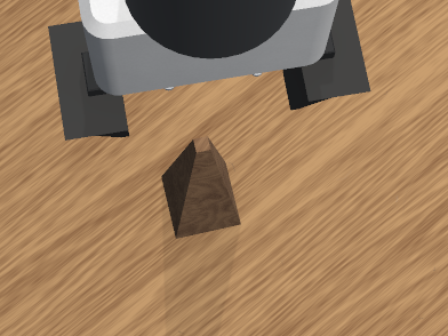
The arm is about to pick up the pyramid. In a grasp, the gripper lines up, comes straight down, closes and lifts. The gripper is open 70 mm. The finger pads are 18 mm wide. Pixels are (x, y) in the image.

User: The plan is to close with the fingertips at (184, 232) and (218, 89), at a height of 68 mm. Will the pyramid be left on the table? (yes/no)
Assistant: no
